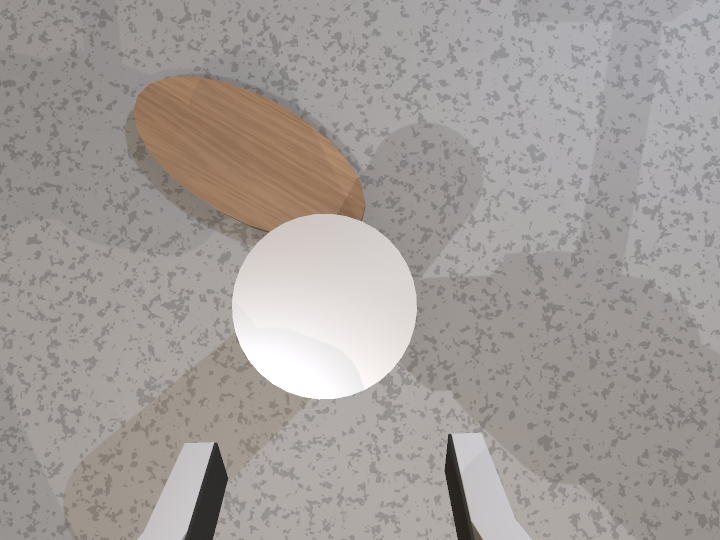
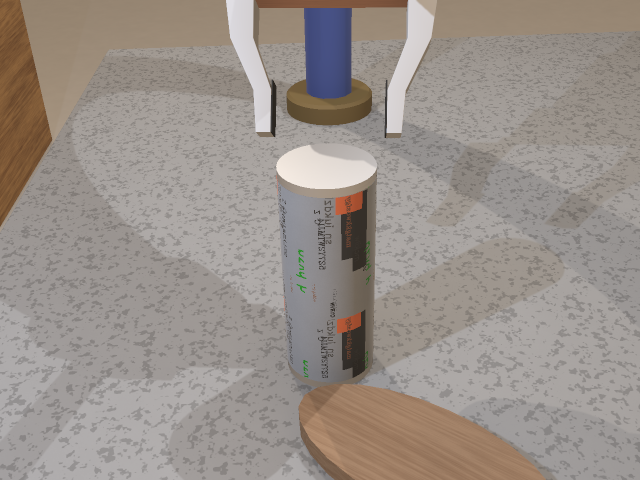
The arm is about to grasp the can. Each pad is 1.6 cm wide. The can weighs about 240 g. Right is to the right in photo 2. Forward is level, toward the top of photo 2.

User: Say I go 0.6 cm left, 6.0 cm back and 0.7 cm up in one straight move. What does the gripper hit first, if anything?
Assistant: Nothing
